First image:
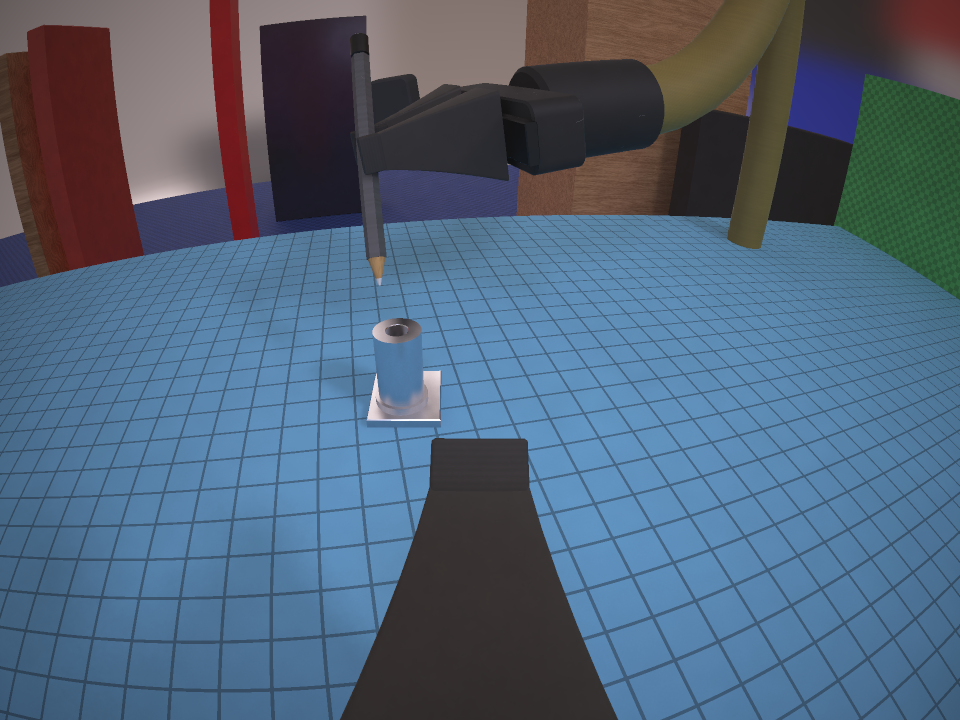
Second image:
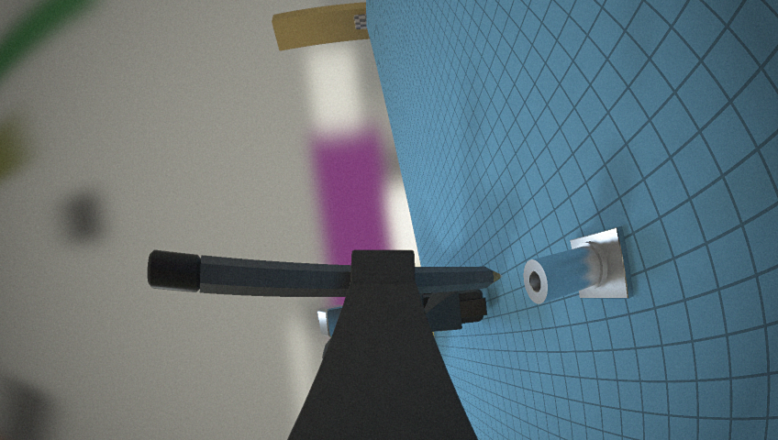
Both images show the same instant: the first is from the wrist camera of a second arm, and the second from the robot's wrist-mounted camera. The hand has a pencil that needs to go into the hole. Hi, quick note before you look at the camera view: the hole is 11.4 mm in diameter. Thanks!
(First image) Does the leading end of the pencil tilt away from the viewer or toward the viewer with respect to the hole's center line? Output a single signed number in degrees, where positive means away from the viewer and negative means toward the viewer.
-32
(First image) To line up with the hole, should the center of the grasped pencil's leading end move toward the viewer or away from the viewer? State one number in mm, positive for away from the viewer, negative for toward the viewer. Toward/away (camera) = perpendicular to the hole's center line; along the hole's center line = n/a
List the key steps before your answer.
The first image: leading end at (379, 285), hole at (396, 330)
The second image: leading end at (501, 276), hole at (534, 281)
Let g be the gap along the axis, d the offset away from the first image's camera, and s the offset to the right in the first image
s ≈ -6.9 mm
In the first image it looks 22.4 mm out along the axis: 0.86 g + 0.5 d + 0.01 s = 22.4
In the second image it looks 15.7 mm out along the axis: 0.86 g - 0.51 d - 0.01 s = 15.7
Solving: g = 22.2 mm, d = 6.8 mm
Answer: -6.8
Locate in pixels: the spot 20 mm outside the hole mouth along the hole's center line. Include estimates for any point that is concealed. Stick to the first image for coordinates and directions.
(394, 294)
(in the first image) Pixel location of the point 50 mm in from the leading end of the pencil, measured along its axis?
(369, 188)
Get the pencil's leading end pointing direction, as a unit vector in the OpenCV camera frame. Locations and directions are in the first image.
[0.13, 0.99, 0.05]
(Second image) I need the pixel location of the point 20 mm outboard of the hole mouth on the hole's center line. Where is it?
(503, 290)
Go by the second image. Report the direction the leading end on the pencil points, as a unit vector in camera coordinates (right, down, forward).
[0.83, 0.12, 0.55]
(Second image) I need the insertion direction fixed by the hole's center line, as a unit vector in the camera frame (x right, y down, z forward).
[0.99, -0.14, 0.09]
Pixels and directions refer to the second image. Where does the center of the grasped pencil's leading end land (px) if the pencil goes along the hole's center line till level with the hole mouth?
(537, 267)
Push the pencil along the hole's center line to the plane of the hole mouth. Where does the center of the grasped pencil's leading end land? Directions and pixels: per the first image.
(382, 324)
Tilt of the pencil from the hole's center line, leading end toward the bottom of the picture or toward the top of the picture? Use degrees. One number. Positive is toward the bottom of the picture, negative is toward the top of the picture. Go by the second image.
+4
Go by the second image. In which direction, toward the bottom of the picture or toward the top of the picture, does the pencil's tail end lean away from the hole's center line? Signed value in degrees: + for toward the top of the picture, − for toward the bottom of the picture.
+4
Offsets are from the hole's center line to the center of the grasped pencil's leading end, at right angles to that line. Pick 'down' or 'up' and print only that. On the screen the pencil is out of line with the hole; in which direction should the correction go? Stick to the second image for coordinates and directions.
down
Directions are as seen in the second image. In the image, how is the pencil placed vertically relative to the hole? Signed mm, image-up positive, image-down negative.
+7.2 mm
